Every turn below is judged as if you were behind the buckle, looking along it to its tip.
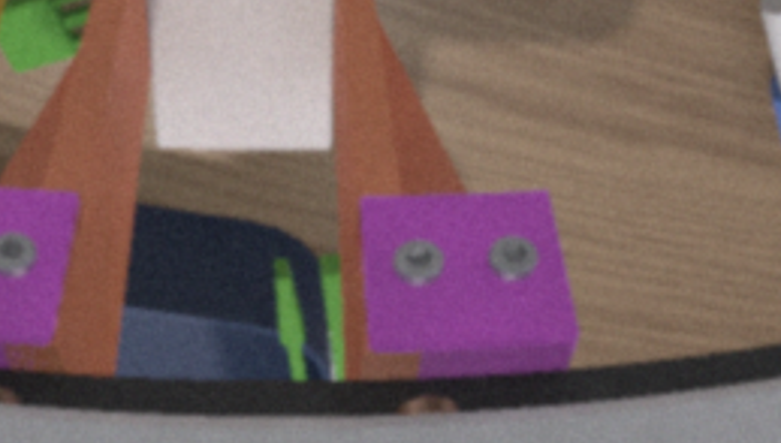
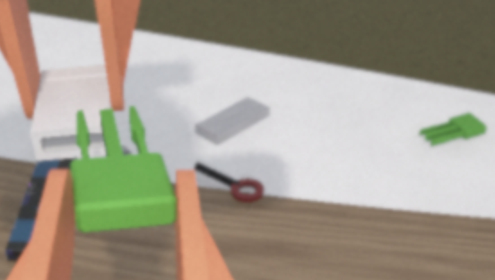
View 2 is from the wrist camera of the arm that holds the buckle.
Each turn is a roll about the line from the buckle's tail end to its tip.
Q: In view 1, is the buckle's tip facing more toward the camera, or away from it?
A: Toward
